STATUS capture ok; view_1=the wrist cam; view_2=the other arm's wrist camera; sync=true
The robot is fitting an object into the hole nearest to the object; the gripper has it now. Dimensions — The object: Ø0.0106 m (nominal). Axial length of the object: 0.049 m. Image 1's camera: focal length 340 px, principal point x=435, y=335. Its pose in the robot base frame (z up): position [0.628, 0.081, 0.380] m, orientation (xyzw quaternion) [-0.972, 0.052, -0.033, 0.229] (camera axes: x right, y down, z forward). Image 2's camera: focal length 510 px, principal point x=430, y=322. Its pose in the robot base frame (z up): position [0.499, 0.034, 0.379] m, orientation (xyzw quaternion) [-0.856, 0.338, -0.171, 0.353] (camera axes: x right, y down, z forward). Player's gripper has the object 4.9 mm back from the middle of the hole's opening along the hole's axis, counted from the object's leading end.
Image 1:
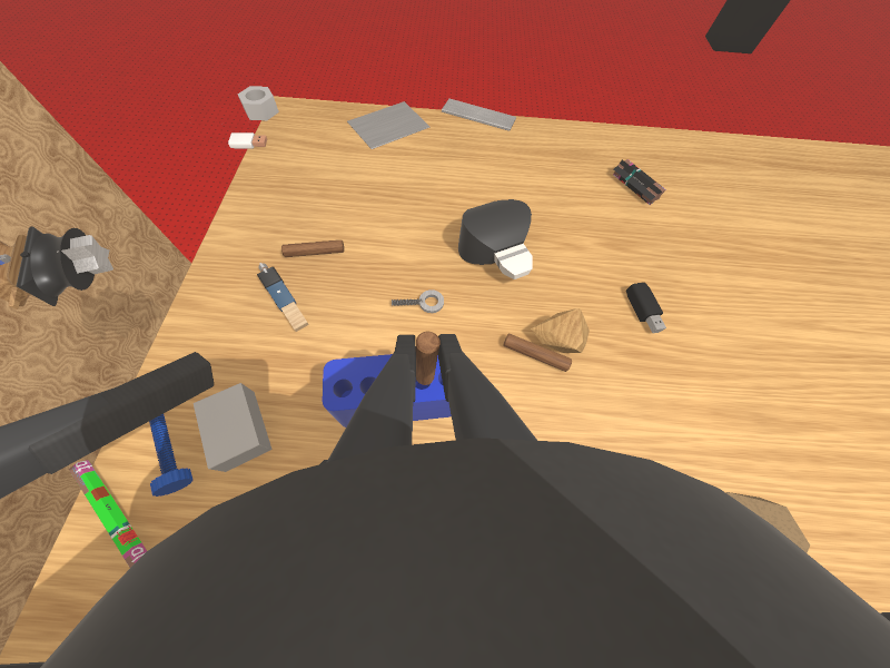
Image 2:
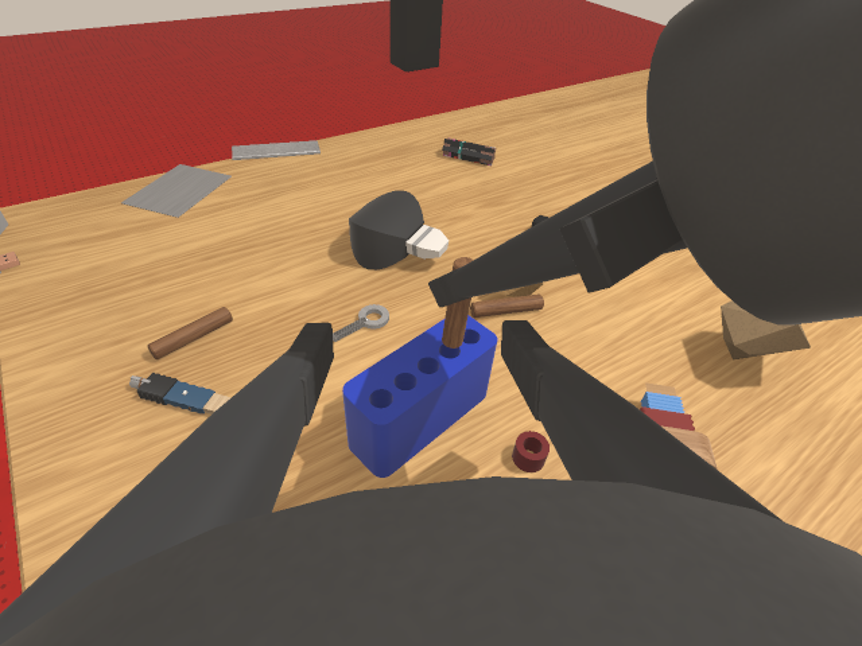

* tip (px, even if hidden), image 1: x=424, y=376
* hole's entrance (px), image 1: x=421, y=380
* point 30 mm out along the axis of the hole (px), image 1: x=422, y=360
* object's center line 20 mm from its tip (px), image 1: x=426, y=364
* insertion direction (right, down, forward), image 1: [-0.04, 0.45, 0.89]
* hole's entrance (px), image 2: x=449, y=350
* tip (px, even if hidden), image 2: x=452, y=341
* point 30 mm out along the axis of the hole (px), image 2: x=454, y=306
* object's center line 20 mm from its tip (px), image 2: x=457, y=312
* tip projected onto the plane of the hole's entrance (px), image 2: x=451, y=348
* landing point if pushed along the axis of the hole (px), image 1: x=424, y=379
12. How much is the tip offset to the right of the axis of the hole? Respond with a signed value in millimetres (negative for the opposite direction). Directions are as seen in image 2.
1
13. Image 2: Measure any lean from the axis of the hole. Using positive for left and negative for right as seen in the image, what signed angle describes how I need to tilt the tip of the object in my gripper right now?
-2°
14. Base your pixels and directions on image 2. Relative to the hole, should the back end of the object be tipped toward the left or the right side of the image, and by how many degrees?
Toward the left side, 2 degrees
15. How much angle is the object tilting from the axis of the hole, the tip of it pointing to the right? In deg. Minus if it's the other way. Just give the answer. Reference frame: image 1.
-1
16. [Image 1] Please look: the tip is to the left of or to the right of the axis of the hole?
right
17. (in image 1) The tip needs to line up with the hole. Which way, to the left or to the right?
left
